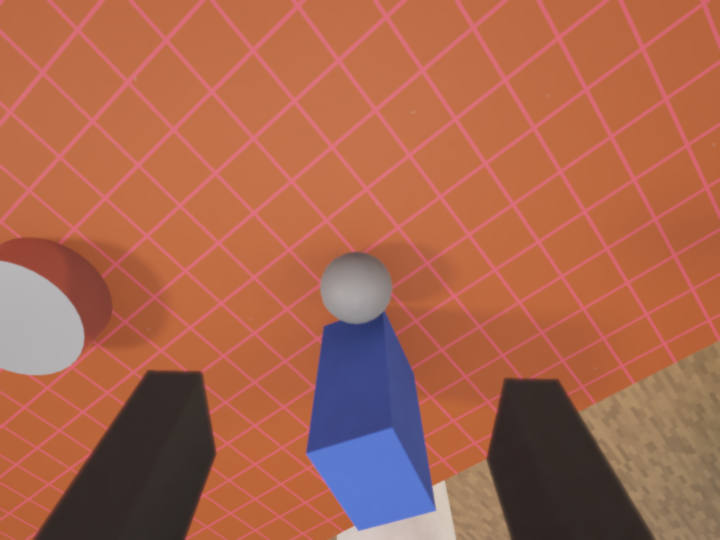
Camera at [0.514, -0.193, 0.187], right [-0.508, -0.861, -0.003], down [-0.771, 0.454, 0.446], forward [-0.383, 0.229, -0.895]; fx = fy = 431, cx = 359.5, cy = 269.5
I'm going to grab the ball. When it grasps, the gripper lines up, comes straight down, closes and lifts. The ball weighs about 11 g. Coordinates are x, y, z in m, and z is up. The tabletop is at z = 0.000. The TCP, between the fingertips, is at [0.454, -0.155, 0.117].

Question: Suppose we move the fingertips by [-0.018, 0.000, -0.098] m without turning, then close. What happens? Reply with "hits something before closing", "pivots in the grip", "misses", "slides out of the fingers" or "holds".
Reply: holds
